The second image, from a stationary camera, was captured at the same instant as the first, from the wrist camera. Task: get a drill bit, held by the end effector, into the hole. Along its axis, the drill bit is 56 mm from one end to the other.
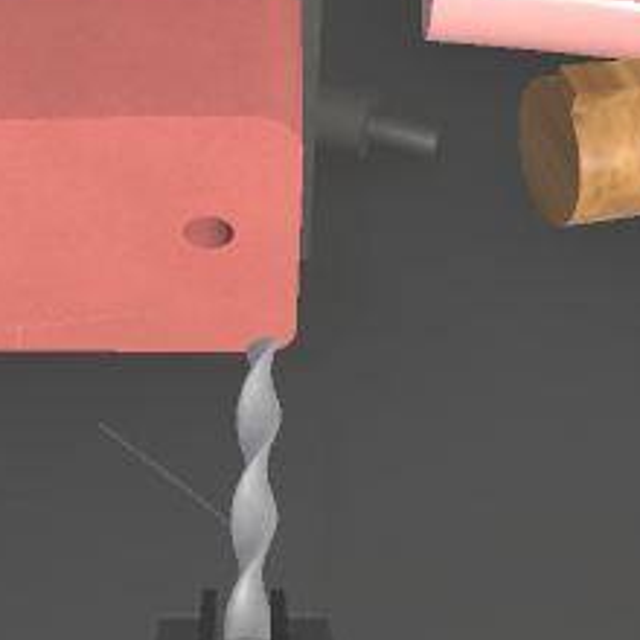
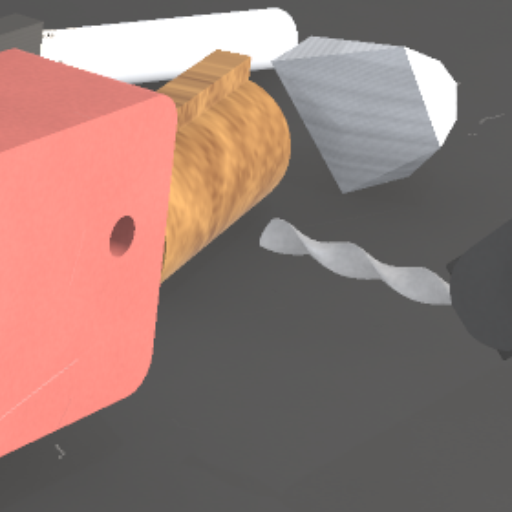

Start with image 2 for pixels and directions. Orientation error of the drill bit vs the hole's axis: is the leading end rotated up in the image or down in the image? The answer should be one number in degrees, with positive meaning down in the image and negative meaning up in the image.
0
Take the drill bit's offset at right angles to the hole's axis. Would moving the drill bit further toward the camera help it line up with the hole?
Yes
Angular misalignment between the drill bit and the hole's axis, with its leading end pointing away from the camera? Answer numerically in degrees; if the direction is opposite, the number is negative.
1
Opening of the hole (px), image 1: (208, 232)
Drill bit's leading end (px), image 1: (262, 344)
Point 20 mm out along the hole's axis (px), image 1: (200, 384)
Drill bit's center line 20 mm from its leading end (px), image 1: (253, 528)
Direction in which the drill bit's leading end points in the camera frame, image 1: [0.05, -0.86, 0.51]
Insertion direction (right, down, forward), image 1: [0.02, -0.86, 0.50]
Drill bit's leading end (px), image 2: (267, 232)
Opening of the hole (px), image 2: (122, 236)
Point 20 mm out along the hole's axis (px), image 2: (249, 280)
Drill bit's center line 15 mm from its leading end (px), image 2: (366, 265)
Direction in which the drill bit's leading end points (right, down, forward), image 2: [-0.73, -0.26, 0.62]
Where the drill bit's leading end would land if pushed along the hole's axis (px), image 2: (153, 193)
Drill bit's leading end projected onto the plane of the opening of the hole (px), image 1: (265, 207)
